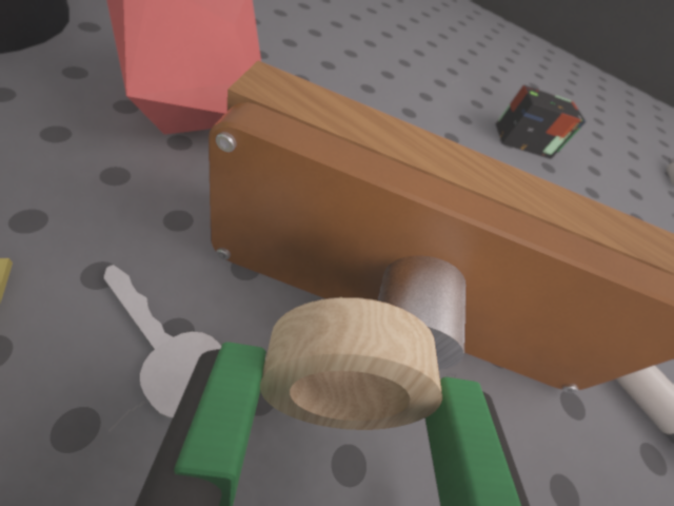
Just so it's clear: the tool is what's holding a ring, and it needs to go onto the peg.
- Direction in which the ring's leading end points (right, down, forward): [0.07, -0.71, 0.70]
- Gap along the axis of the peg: 8 mm
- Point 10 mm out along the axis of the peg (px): (410, 384)
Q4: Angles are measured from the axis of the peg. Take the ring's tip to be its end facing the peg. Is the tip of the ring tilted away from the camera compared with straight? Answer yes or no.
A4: yes
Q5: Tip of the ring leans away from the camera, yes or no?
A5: Yes
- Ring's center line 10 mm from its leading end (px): (349, 386)
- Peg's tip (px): (414, 348)
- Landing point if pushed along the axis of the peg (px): (358, 318)
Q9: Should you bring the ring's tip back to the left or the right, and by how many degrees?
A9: The right, 11°
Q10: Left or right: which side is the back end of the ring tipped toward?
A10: Right
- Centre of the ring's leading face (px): (351, 346)
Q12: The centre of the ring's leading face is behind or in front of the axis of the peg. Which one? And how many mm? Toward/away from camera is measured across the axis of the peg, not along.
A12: In front, 9 mm
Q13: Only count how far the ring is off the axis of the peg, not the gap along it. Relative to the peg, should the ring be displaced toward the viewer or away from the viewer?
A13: Away from the viewer
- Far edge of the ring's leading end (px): (350, 381)
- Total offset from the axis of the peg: 18 mm
